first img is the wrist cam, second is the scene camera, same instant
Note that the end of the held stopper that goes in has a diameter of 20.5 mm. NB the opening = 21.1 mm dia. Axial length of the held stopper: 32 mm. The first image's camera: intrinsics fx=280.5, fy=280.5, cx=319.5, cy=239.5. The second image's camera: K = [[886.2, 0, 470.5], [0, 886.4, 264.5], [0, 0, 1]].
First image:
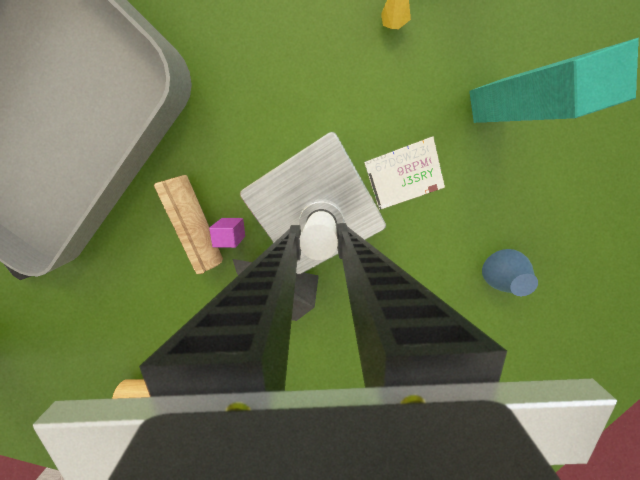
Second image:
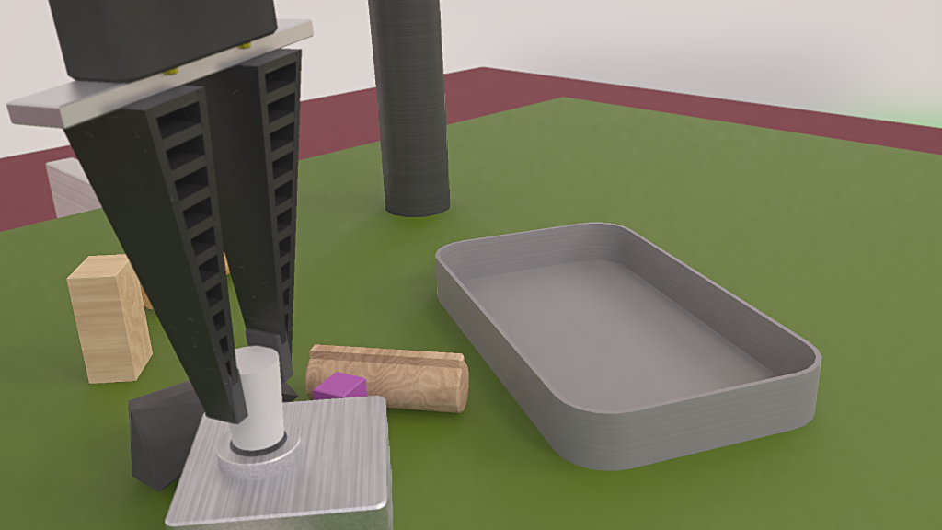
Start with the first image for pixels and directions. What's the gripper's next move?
It's lined up and straight, so push it straight in.
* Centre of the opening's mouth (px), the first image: [321, 224]
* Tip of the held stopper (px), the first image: [321, 224]
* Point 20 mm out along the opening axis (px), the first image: [319, 234]
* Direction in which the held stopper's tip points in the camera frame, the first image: [0.06, -0.37, 0.93]
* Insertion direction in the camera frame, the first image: [0.06, -0.37, 0.93]
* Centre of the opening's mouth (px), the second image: [258, 440]
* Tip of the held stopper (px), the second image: [258, 435]
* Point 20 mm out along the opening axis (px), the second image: [251, 393]
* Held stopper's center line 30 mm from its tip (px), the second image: [248, 363]
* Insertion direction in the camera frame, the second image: [0.03, 0.93, 0.37]
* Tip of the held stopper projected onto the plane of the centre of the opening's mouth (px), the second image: [258, 440]
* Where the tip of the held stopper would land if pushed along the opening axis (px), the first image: [321, 223]
